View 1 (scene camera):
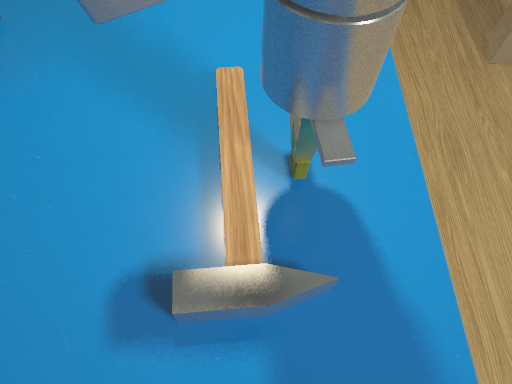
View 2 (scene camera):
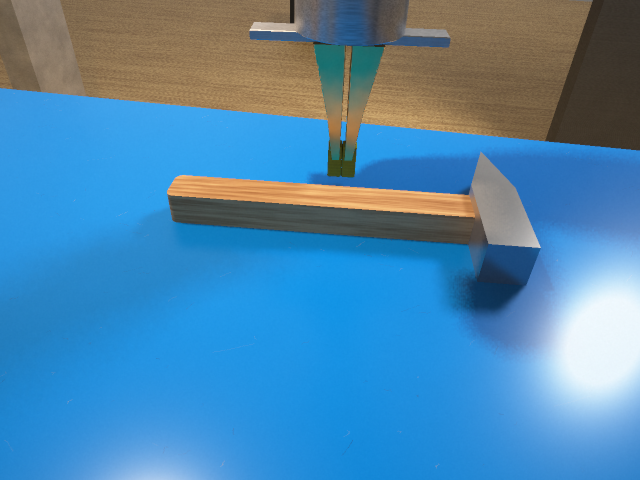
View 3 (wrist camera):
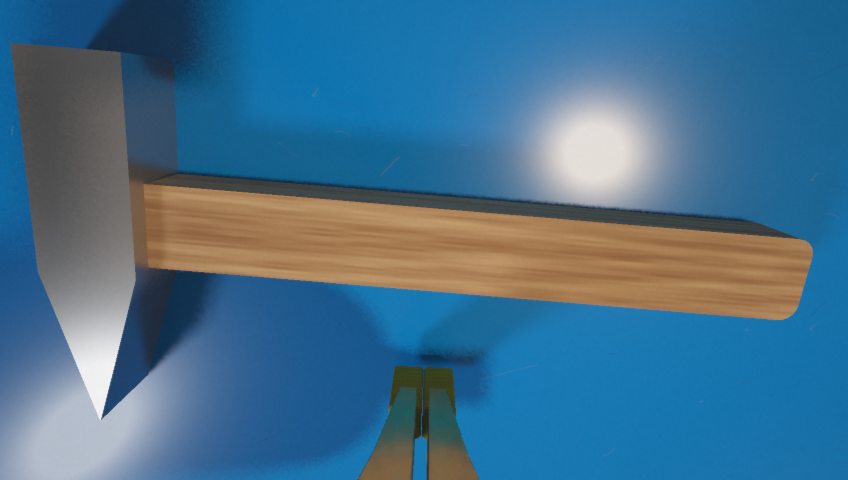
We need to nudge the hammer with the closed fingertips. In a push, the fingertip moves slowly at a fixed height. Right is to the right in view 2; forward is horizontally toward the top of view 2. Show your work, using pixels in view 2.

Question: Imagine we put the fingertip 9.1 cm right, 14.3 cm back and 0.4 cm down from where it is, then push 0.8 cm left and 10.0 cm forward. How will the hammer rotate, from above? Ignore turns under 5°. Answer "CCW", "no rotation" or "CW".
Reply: Center of mass: (474, 218)
Path: (520, 321) to (461, 213)
The line of the push goes through the center of mass.
That leaves almost no lever to turn it.
Answer: no rotation
